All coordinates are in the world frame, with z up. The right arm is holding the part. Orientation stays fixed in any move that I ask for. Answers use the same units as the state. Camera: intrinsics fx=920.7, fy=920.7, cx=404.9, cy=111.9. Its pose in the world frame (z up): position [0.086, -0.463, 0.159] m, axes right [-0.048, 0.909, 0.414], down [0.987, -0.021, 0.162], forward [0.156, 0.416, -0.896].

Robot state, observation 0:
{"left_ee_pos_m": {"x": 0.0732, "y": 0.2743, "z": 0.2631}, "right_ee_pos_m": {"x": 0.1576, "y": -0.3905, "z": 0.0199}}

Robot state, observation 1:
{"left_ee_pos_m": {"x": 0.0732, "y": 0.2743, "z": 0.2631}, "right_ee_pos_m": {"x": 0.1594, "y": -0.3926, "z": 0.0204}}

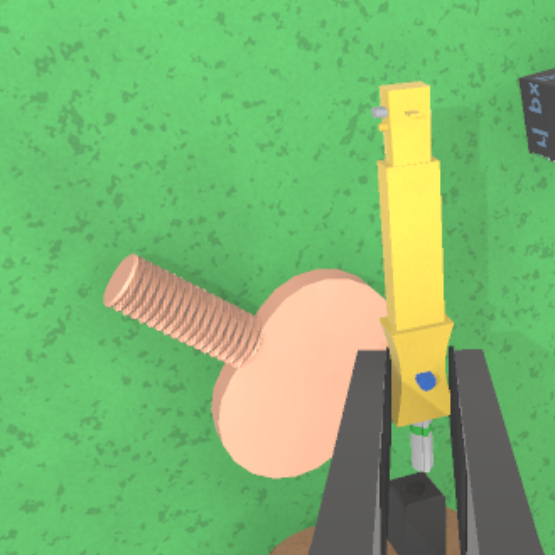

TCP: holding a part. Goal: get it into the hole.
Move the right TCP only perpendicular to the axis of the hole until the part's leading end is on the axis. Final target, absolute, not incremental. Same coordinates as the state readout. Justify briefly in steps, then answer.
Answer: Now at {"x": 0.1594, "y": -0.3926, "z": 0.0204}
Move by {"x": 0.0001, "y": -0.0011, "z": -0.0009}
x: 0.1594 + 0.0001 = 0.1595
y: -0.3926 - 0.0011 = -0.3937
z: 0.0204 - 0.0009 = 0.0195
=> {"x": 0.1595, "y": -0.3937, "z": 0.0195}
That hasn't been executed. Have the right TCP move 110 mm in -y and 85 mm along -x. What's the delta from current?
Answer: {"x": -0.0850, "y": -0.1100, "z": 0.0000}
